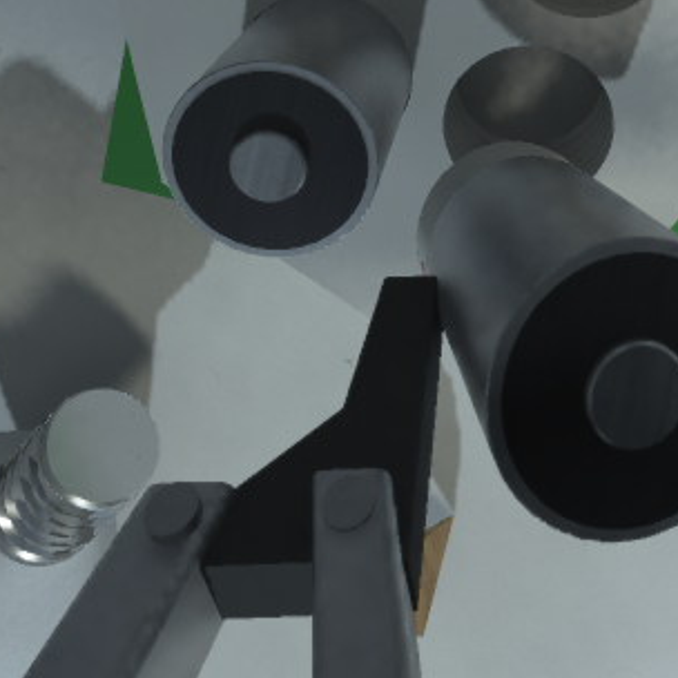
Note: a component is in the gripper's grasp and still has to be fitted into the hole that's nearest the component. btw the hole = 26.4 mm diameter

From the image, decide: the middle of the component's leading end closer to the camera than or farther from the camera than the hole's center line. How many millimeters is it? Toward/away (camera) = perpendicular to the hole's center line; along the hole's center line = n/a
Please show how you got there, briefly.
Tip at (508, 233), hole at (528, 126)
Gap along the axis ≈ 14.6 mm
Pushed straight in, it lands at (511, 182)
Its miss has a component of 56.7 px farther from the camera
Scale that way ≈ 5.89 px/mm
Offset = 56.7 / 5.89 = 9.6 mm
Final answer: 9.6 mm farther
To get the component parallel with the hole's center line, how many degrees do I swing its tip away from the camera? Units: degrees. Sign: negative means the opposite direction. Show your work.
Tip at (508, 233)
50 mm back along its center line: (634, 390)
If it were straight, that would be at (492, 552)
The difference has a component of 133.3 px closer to the camera
At about 9.61 px/mm, that's 133.3 / 9.61 = 13.9 mm
Its back end leans asin(13.9 / 50) = 16° that way, so its tip points farther from the camera
Final answer: -16
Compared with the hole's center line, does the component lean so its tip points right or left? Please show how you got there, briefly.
Tip at (508, 233)
50 mm back along its center line: (634, 390)
If it were straight, that would be at (492, 552)
The difference has a component of 136.0 px right
At about 11.64 px/mm, that's 136.0 / 11.64 = 11.7 mm
Its back end leans asin(11.7 / 50) = 14° that way, so its tip points left
Final answer: left
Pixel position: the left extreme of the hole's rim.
(442, 124)
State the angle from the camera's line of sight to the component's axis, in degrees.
20
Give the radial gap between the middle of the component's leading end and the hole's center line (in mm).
9.9
